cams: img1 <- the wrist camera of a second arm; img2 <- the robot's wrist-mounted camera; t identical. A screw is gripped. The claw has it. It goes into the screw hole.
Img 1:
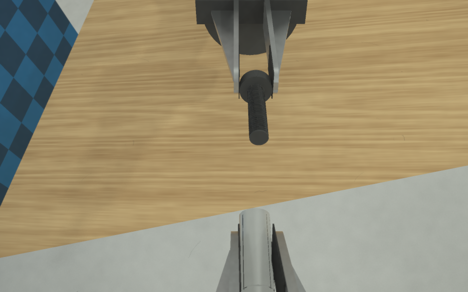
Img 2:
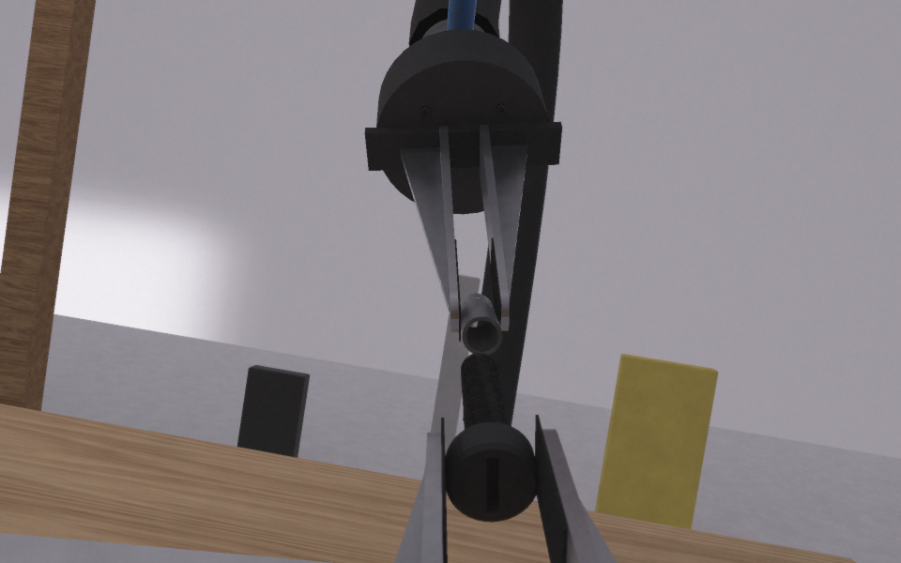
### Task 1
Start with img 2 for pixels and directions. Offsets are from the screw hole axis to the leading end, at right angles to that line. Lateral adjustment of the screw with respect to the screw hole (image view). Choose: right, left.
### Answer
Right

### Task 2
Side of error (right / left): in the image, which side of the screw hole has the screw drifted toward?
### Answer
Left

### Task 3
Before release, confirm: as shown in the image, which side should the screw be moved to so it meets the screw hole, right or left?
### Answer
Right

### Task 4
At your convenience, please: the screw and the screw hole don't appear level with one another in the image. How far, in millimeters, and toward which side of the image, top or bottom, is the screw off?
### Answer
Toward the top, 1.7 mm

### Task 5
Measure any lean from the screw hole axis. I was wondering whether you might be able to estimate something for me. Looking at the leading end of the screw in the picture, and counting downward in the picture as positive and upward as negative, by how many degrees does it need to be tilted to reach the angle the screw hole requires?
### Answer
+10°
